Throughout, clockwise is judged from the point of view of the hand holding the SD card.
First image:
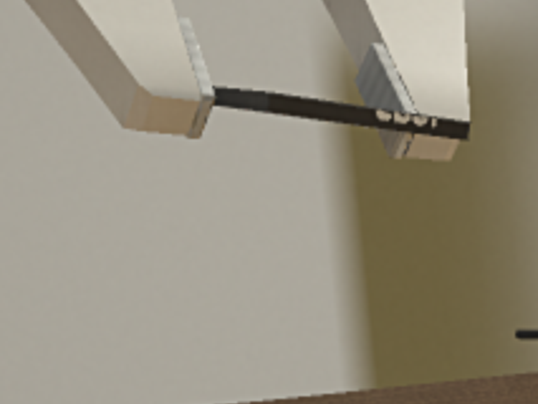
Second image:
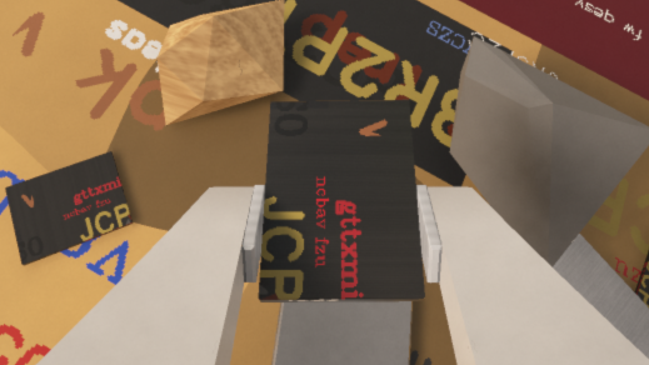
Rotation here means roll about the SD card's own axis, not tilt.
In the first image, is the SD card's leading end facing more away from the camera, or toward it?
toward
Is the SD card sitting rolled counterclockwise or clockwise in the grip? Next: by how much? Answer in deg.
counterclockwise, 2°
